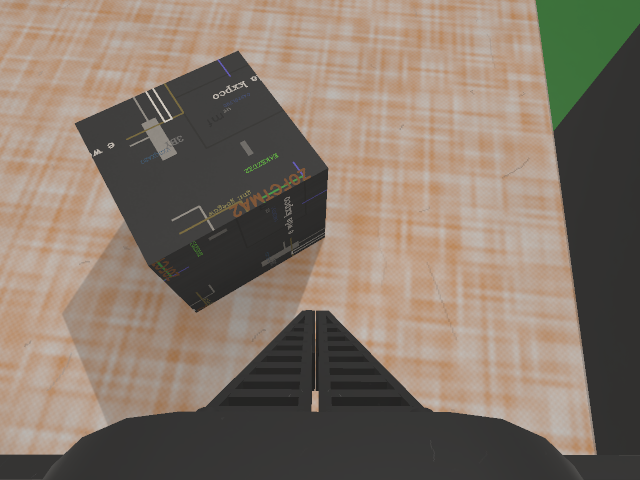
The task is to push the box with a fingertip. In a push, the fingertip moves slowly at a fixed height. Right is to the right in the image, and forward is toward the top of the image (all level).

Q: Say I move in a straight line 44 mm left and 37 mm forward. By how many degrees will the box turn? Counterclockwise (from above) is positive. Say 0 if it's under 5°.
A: -17

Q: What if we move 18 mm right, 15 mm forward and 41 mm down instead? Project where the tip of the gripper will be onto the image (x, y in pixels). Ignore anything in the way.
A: (359, 313)

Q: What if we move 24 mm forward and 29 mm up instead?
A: (316, 213)

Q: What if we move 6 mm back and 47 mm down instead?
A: (315, 367)
